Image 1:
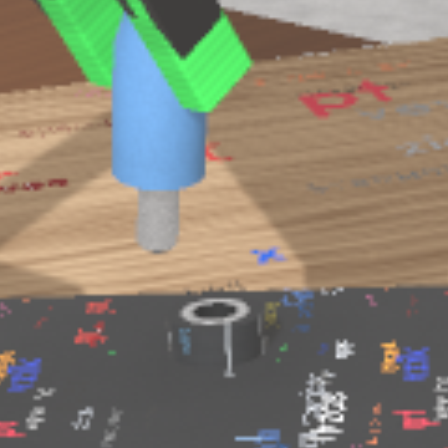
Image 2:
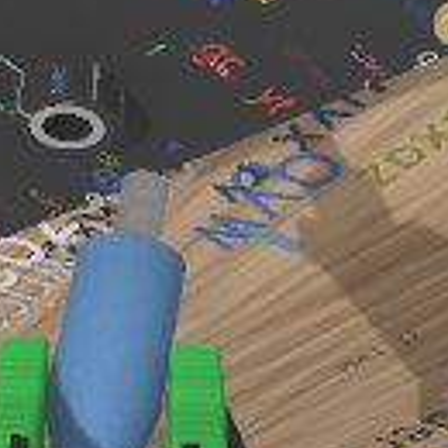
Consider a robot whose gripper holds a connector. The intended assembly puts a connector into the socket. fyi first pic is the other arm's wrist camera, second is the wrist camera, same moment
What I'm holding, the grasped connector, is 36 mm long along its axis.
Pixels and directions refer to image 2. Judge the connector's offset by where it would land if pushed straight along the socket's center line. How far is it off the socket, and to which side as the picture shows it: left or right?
10 mm to the right
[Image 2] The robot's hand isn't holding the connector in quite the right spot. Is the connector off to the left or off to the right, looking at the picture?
It's off to the right.
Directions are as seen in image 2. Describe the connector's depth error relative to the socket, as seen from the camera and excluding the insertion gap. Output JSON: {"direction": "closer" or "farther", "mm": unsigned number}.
{"direction": "closer", "mm": 1}
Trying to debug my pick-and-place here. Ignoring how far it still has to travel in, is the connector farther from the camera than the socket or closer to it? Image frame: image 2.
Closer
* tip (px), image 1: [157, 247]
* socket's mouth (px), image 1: [215, 311]
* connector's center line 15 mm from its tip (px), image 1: [159, 143]
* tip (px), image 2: [147, 178]
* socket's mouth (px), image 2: [67, 127]
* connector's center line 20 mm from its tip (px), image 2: [117, 332]
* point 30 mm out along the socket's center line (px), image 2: [50, 358]
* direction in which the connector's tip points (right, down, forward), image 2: [0.16, -0.87, 0.47]
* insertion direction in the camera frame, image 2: [0.03, -0.88, 0.47]
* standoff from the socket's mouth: 7 mm
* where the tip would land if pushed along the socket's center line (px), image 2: [149, 127]
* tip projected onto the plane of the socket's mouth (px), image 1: [161, 296]
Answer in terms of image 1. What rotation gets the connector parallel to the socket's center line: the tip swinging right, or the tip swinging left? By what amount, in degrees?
5 deg right
